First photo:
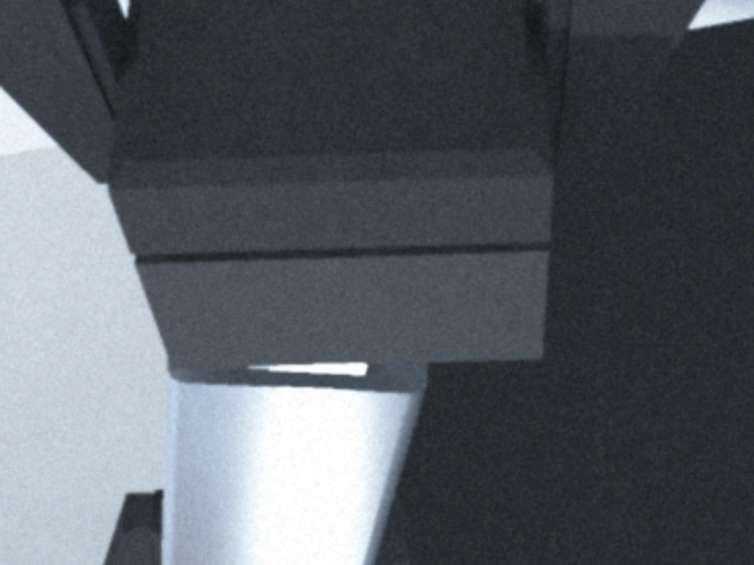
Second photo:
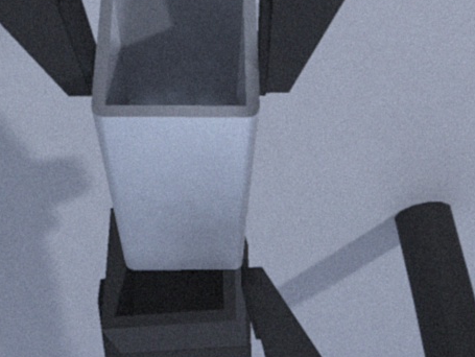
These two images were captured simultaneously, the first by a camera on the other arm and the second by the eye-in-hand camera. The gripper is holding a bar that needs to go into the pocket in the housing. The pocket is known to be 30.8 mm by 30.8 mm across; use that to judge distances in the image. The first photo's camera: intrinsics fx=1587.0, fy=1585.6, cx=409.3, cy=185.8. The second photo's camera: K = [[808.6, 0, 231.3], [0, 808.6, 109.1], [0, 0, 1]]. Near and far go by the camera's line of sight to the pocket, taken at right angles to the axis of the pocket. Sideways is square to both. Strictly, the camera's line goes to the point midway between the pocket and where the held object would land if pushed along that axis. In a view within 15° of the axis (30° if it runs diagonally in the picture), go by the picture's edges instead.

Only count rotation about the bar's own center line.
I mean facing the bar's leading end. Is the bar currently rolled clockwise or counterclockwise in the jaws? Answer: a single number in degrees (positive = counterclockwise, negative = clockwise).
0
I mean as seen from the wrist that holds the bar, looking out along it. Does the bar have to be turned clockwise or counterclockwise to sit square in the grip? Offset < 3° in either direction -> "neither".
neither
